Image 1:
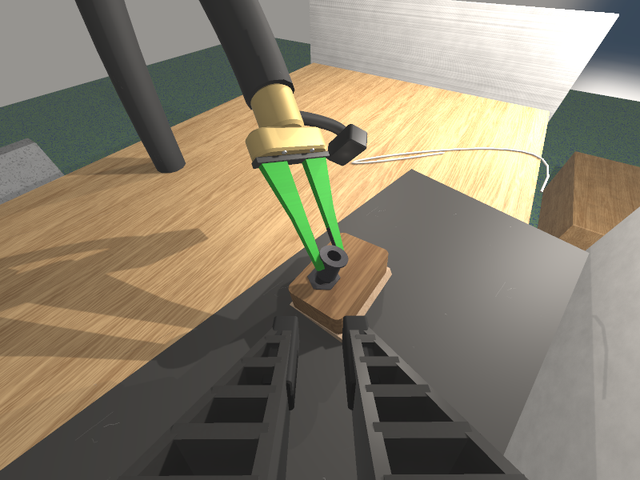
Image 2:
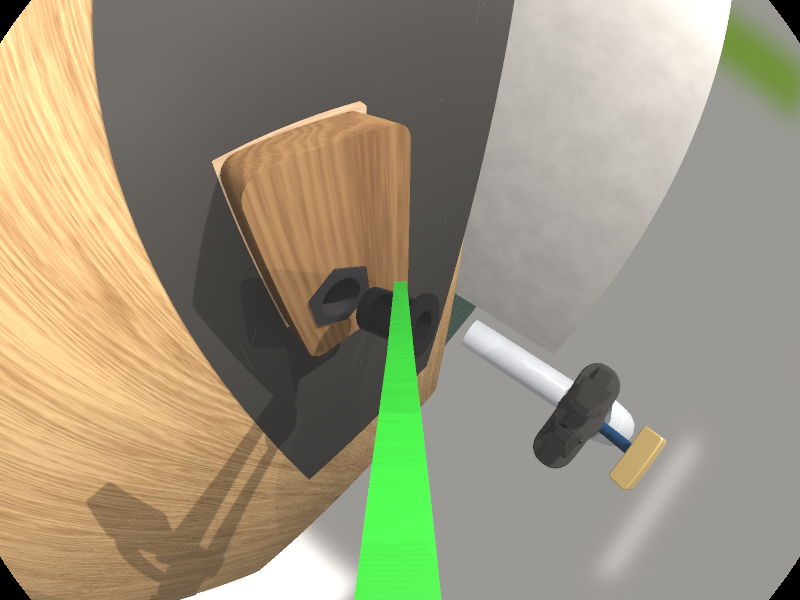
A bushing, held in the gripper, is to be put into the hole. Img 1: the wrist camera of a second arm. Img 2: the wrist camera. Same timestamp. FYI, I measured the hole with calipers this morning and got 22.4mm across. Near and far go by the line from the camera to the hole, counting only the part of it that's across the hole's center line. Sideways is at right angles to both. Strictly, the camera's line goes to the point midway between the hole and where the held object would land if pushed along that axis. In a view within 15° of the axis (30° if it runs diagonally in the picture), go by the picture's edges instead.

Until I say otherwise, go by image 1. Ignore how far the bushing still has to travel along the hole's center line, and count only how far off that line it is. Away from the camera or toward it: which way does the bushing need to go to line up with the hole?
away
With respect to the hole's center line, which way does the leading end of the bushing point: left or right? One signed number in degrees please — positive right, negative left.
-21
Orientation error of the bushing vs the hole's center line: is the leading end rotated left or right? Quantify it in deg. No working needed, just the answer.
left, 21°
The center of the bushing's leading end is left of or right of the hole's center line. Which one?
right
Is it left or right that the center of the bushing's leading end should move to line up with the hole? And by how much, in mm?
left, 3.5 mm
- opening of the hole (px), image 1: [323, 276]
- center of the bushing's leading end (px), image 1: [326, 273]
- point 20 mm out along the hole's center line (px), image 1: [321, 265]
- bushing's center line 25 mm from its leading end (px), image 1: [333, 258]
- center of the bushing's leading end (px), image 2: [371, 309]
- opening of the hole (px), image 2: [341, 297]
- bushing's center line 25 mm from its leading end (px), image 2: [416, 324]
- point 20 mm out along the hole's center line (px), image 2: [367, 322]
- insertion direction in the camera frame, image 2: [-0.67, -0.58, 0.46]
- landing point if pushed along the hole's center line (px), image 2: [354, 292]
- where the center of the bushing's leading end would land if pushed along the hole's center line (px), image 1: [327, 281]
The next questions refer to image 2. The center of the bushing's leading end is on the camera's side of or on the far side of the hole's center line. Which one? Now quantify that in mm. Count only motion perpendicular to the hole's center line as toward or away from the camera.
far side, 5.1 mm
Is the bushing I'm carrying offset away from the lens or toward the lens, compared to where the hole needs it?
It's offset away from the lens.
